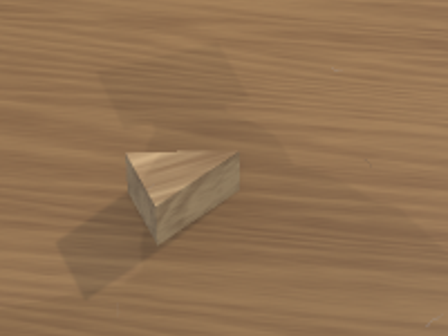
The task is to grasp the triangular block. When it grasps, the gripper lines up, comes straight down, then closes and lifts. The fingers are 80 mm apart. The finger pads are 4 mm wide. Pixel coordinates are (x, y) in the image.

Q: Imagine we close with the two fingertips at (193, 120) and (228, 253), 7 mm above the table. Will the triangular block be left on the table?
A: No.
